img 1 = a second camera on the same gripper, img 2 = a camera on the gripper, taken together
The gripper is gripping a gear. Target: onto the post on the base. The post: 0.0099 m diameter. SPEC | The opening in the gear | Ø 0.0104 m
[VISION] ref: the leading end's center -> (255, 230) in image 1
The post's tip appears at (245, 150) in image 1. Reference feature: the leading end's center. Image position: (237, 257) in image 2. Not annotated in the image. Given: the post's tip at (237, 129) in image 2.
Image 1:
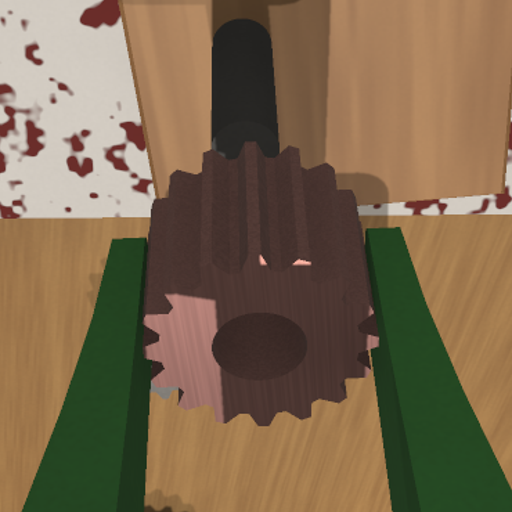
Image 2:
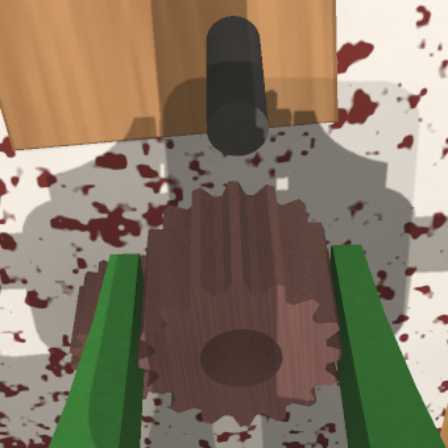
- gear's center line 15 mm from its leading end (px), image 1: (258, 314)
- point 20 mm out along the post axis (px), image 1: (248, 238)
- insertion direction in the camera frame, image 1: [-0.03, -0.67, 0.74]
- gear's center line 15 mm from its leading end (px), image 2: (240, 330)
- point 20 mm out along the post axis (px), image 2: (241, 204)
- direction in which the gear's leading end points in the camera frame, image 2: [-0.03, -0.67, 0.74]
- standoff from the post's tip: 2.53 cm
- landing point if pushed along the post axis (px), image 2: (232, 158)
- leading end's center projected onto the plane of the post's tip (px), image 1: (250, 118)
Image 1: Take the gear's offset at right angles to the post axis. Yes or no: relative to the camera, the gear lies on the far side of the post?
No
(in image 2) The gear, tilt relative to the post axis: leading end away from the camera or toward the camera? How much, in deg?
0°
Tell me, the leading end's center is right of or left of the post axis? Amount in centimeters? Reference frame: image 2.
0.10 cm left
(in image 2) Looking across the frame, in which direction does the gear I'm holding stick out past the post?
To the left.
